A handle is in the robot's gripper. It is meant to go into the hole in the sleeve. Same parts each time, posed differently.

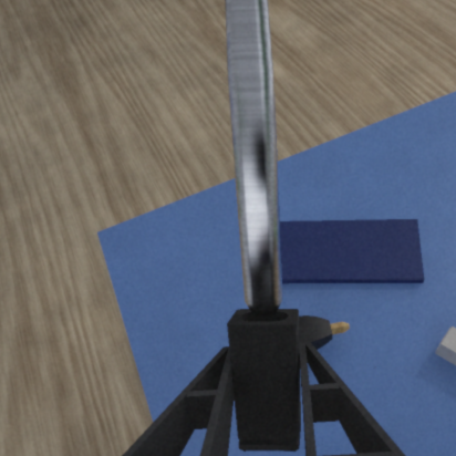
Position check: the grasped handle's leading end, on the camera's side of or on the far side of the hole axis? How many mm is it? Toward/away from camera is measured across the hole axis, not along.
0.0 mm

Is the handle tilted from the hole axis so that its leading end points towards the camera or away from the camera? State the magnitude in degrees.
0.0°

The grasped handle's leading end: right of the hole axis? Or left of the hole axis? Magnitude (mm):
0.0 mm
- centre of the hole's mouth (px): (264, 316)
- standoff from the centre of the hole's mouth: 0.6 mm

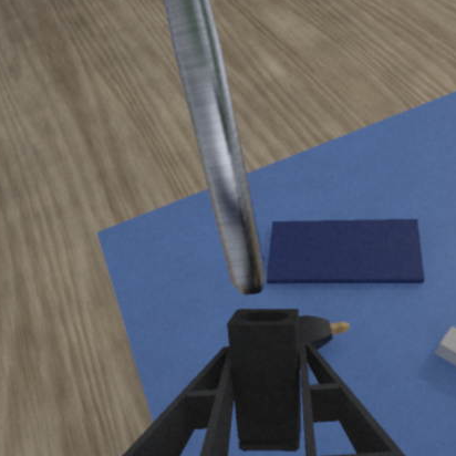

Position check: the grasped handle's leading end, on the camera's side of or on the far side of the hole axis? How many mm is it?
far side, 4.5 mm

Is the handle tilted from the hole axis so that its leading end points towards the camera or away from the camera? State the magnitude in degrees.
away, 5.0°

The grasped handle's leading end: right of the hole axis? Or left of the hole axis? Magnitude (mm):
left, 3.0 mm
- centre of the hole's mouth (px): (264, 316)
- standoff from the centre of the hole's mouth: 6.0 mm

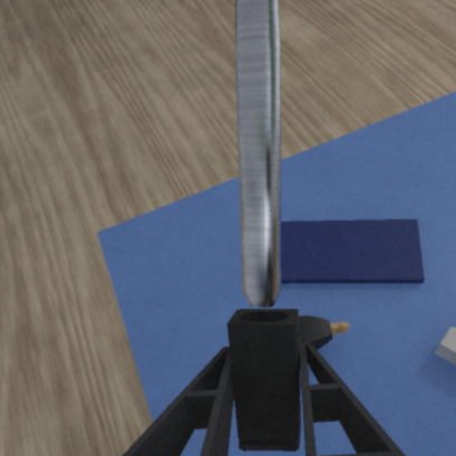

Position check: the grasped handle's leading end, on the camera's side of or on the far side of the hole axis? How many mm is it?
camera's side, 3.1 mm

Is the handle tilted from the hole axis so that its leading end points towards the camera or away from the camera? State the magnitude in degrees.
towards, 2.5°

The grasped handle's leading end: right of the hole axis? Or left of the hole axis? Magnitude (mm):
left, 0.6 mm
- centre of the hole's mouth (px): (264, 316)
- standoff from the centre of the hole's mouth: 4.1 mm

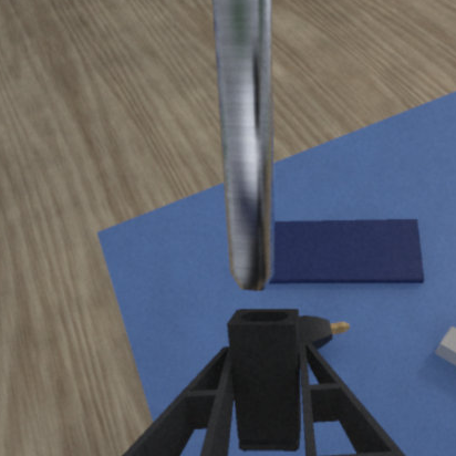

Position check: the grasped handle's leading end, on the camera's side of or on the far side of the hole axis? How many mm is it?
camera's side, 12.9 mm

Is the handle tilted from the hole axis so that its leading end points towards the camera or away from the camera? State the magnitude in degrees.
away, 6.6°

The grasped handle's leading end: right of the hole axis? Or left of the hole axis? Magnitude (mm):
left, 2.5 mm
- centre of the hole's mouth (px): (264, 316)
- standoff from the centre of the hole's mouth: 11.4 mm

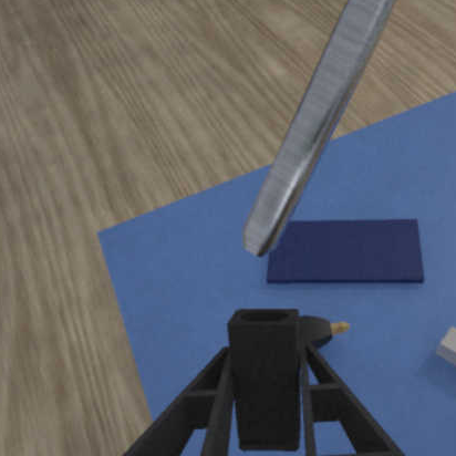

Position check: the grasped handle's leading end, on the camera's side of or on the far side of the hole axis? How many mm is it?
far side, 5.8 mm

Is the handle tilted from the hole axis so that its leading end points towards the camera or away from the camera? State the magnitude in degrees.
away, 6.7°

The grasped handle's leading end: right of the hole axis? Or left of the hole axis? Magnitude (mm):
left, 2.1 mm
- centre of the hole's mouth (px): (264, 316)
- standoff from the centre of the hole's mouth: 16.9 mm

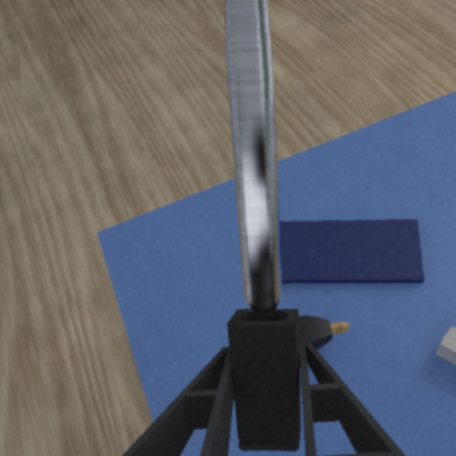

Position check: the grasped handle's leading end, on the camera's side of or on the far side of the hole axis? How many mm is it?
camera's side, 0.3 mm

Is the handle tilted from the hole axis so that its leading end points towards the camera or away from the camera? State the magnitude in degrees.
0.0°

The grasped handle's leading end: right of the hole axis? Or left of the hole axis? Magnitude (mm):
left, 0.1 mm
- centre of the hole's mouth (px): (264, 316)
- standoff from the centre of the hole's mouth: 1.9 mm

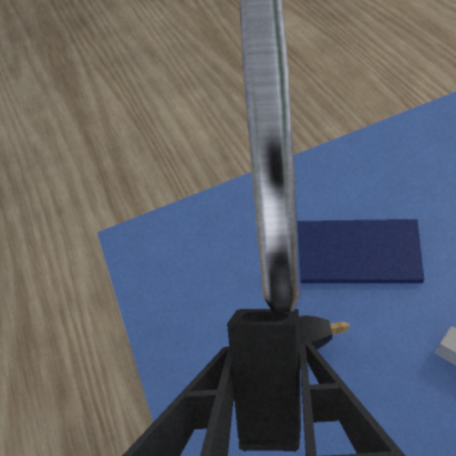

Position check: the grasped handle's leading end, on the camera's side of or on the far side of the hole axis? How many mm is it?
camera's side, 0.8 mm

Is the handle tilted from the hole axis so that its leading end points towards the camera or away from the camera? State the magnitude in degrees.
towards, 1.5°

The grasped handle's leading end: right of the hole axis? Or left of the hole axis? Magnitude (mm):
right, 5.2 mm
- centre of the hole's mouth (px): (264, 316)
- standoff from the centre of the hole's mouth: 1.8 mm

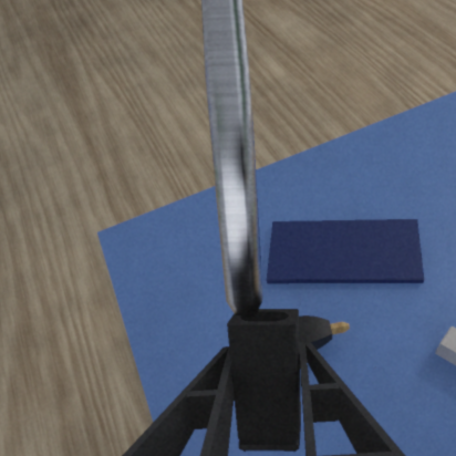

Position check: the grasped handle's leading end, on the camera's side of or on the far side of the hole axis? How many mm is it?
far side, 3.1 mm

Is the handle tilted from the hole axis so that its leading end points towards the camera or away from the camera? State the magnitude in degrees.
0.0°

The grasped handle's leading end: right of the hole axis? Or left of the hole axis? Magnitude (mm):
left, 5.2 mm
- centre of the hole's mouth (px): (264, 316)
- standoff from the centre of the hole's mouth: 0.1 mm
